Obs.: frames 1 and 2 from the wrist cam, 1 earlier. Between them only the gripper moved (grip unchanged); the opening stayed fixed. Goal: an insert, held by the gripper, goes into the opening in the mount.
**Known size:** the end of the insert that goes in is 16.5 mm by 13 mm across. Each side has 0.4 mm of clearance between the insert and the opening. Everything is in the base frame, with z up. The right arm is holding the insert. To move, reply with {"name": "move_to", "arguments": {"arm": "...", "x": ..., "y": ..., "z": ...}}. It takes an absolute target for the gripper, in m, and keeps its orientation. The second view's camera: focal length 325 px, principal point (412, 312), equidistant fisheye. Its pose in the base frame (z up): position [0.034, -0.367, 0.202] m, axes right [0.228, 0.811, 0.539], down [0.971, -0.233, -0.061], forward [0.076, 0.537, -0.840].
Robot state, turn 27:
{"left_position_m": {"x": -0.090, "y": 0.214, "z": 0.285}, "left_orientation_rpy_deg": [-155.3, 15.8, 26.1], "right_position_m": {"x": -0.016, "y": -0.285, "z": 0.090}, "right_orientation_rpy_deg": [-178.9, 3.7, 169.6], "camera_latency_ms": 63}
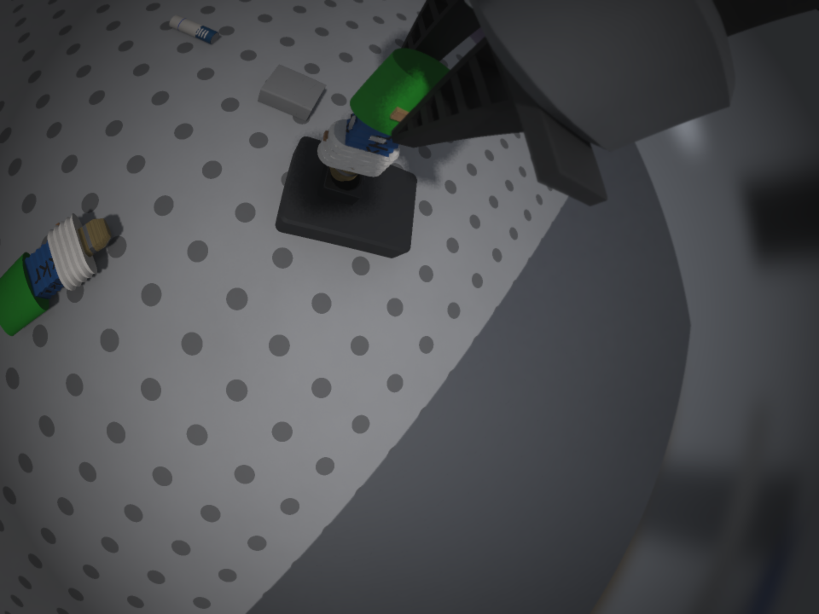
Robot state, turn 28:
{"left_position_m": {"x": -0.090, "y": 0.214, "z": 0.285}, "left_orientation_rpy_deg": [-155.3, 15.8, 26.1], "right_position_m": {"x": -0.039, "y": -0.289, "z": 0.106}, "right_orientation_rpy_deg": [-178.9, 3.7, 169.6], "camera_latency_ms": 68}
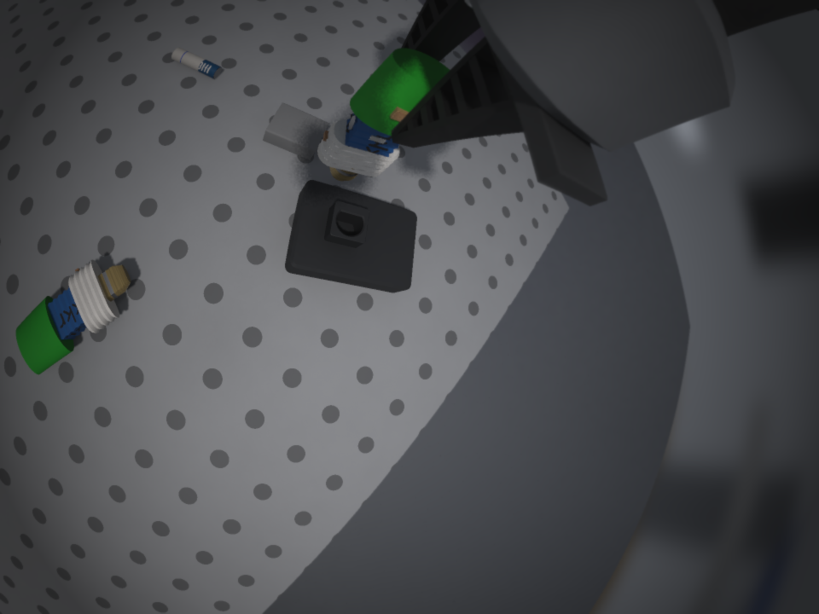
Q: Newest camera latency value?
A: 68 ms
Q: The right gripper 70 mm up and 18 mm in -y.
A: {"name": "move_to", "arguments": {"arm": "right", "x": -0.039, "y": -0.307, "z": 0.176}}
